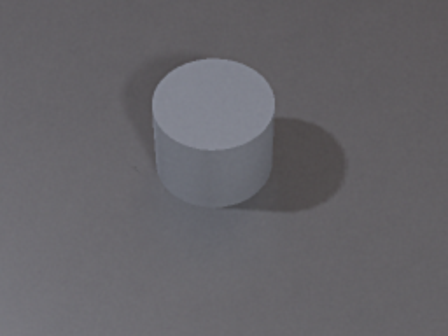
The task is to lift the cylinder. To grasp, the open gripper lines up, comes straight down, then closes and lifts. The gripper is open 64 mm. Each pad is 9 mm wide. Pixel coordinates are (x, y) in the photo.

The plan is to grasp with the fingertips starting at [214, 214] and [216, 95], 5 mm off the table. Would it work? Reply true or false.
true
